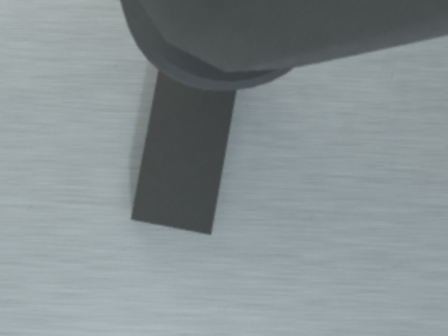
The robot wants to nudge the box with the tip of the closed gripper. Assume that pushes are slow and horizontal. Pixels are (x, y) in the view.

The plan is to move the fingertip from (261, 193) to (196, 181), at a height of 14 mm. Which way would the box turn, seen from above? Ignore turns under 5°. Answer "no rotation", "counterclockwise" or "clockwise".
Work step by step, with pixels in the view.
In the view, it goes mostly left.
The center of mass is at (184, 148).
The push's line passes below the center of mass.
Pushing left, below the center of mass, turns it clockwise.
Answer: clockwise
